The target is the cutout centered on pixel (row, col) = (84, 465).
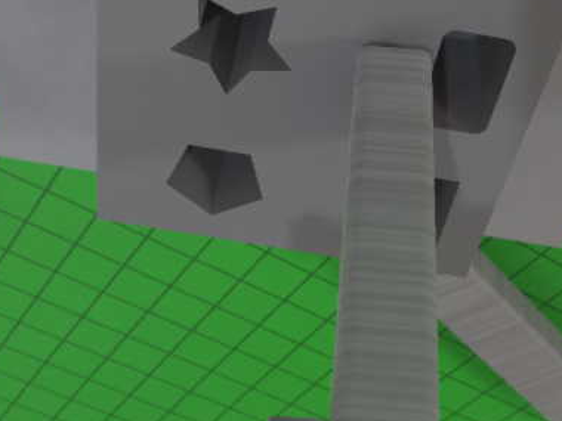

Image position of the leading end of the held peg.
(389, 97)
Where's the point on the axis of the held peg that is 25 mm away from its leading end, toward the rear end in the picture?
(386, 196)
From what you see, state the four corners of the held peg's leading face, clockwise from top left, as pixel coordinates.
(358, 44), (433, 51), (417, 146), (349, 140)
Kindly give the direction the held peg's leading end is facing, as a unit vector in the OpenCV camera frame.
[0.07, -0.69, 0.72]
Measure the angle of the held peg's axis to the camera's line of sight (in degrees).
39
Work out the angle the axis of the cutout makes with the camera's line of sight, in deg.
38
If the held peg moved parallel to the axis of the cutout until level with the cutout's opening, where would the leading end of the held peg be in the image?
(389, 84)
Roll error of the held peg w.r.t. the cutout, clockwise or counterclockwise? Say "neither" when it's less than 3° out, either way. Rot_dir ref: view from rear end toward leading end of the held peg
Counterclockwise
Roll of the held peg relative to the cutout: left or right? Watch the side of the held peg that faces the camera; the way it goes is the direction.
Left
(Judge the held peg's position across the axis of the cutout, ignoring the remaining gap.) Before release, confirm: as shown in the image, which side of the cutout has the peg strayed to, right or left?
Left
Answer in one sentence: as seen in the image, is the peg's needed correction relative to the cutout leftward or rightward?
Its needed correction is rightward.
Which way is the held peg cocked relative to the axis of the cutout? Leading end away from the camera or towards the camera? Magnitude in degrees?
0°
